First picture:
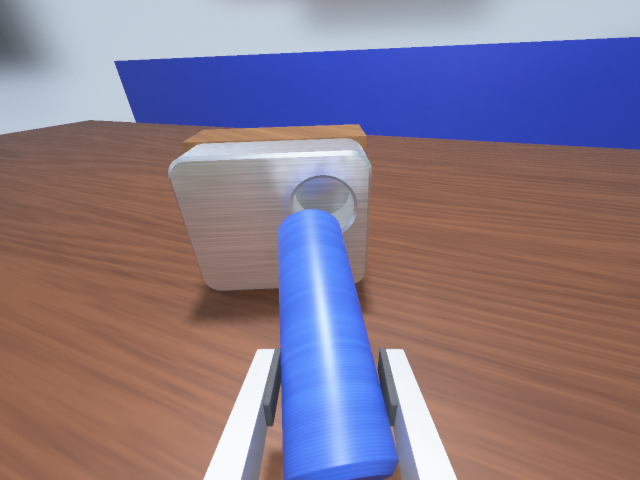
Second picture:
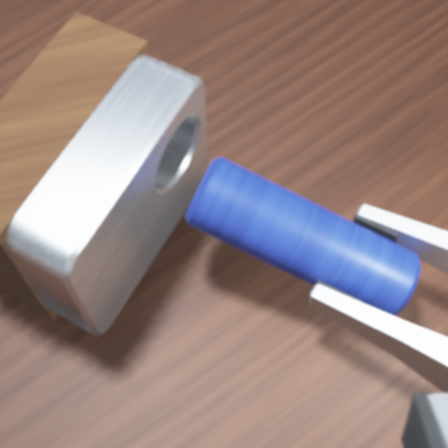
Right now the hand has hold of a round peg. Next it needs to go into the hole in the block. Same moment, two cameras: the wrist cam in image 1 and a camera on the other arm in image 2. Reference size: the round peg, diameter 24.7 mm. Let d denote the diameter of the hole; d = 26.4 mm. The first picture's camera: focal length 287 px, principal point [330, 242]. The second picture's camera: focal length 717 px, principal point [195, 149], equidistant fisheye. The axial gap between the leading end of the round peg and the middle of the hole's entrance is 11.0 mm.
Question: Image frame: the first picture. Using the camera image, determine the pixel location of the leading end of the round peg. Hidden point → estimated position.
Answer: [309, 230]

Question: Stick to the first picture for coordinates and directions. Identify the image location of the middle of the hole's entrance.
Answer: [323, 208]

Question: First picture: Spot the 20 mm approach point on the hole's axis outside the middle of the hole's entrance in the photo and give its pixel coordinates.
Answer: [324, 232]

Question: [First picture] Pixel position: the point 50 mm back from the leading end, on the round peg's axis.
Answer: [326, 355]

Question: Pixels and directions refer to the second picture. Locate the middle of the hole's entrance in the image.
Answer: [178, 154]

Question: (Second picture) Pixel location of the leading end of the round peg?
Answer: [198, 187]

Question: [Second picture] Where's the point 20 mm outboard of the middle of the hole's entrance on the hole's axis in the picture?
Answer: [231, 179]

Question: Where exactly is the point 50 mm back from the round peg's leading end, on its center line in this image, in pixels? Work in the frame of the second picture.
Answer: [334, 254]

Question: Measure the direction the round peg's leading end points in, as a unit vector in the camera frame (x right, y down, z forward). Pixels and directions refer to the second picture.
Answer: [-0.89, -0.44, 0.04]

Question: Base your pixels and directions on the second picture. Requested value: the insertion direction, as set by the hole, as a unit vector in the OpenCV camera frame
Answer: [-0.87, -0.41, 0.29]

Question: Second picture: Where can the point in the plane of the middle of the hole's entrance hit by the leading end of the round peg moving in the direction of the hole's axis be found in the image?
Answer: [170, 173]

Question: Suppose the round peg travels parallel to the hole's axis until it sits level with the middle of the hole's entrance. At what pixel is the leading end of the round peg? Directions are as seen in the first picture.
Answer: [309, 217]

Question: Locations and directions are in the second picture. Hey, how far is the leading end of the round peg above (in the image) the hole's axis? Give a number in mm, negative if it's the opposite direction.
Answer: -7.0

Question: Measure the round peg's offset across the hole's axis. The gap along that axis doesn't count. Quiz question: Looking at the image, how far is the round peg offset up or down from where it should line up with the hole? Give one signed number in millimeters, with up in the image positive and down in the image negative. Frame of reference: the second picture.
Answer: -7.0 mm

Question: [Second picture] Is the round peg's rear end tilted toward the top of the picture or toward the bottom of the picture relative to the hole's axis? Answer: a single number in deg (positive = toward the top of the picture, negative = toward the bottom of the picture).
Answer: -1

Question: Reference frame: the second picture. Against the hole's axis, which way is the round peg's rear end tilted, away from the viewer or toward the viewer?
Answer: away

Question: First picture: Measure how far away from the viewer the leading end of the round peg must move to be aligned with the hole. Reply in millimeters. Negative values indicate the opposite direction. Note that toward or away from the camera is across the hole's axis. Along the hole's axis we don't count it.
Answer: -4.3

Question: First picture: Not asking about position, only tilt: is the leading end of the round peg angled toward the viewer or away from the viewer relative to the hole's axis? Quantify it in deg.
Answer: toward, 14°

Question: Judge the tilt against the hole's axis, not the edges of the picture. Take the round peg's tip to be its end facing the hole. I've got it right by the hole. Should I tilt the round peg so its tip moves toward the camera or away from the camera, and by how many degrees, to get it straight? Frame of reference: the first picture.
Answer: Tip away from the camera, 14°
